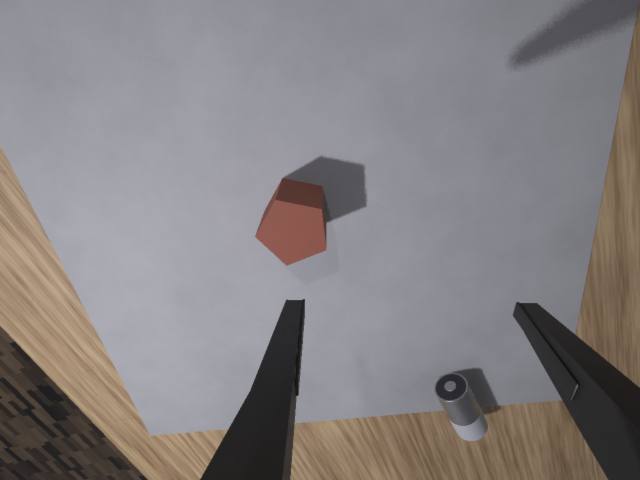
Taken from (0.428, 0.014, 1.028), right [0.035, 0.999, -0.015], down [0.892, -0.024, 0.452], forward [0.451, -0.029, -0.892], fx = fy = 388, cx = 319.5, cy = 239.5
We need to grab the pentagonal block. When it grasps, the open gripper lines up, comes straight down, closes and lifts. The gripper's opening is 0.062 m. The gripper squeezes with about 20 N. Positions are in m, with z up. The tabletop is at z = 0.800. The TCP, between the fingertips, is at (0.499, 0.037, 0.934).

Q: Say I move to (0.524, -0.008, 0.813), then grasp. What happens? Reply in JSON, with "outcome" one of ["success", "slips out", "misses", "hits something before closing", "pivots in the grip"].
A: {"outcome": "success"}
